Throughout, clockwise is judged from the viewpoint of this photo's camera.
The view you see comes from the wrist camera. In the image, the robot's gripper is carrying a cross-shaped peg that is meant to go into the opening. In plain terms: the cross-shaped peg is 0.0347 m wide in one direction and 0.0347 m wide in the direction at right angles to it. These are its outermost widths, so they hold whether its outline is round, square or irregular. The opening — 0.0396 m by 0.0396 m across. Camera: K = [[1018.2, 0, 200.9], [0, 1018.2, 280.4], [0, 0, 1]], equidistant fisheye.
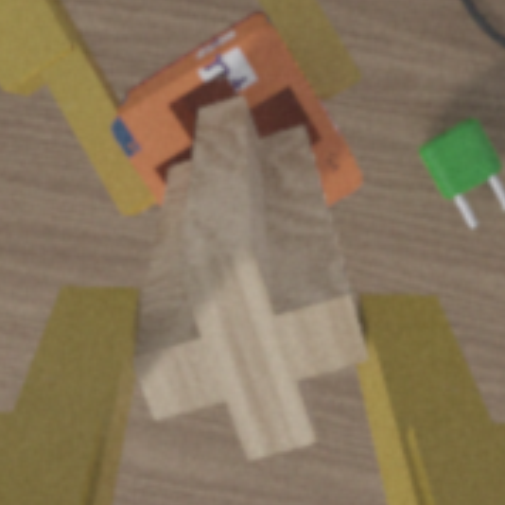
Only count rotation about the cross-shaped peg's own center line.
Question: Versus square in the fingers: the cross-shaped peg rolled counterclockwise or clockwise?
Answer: counterclockwise
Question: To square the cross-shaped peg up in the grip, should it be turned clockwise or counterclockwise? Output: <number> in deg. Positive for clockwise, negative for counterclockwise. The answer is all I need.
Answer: 19.5
